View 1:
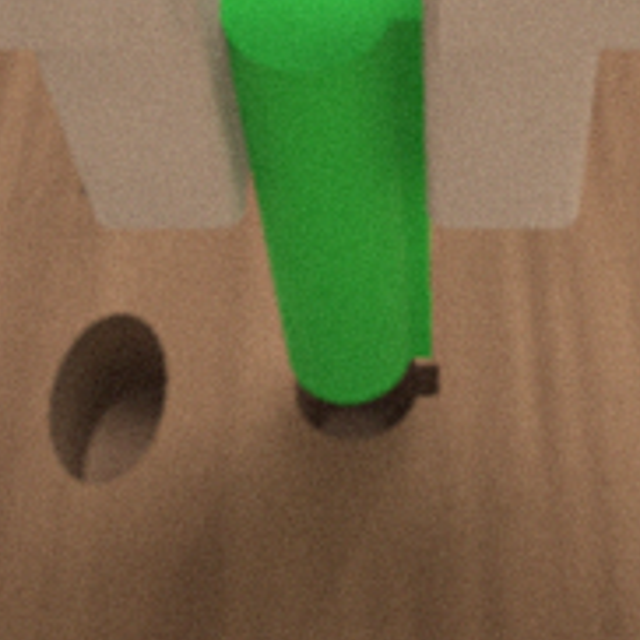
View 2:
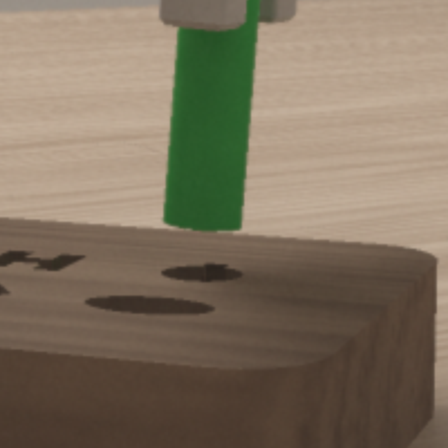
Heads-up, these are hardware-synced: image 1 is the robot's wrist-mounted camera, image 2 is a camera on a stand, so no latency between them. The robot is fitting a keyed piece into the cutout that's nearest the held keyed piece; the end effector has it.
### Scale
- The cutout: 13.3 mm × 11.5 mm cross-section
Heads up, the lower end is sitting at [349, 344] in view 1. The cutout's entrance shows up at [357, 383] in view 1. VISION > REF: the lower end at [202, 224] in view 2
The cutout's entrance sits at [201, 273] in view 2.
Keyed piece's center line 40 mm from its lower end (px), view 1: [315, 63]
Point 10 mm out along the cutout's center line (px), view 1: [347, 326]
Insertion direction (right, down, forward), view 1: [0.03, 0.65, 0.76]
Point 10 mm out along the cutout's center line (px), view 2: [202, 202]
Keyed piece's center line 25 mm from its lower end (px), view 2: [216, 46]
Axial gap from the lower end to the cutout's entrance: 6.9 mm
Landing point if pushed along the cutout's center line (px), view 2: [201, 273]
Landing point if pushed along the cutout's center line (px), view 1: [355, 383]
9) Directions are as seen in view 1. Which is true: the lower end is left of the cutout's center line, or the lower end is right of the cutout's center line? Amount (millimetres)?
Left, 0.1 mm
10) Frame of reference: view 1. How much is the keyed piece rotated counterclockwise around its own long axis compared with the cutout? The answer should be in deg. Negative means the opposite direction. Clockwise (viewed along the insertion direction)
-2.1
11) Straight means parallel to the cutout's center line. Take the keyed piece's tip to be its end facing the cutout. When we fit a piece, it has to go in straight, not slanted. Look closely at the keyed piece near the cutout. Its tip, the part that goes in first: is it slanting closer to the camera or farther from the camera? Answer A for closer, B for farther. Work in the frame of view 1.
B
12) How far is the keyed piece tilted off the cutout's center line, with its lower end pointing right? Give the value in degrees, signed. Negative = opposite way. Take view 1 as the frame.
-1.1
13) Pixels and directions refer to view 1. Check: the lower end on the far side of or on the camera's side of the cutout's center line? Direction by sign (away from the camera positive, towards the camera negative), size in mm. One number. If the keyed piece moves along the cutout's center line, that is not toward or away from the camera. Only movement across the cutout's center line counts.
0.0
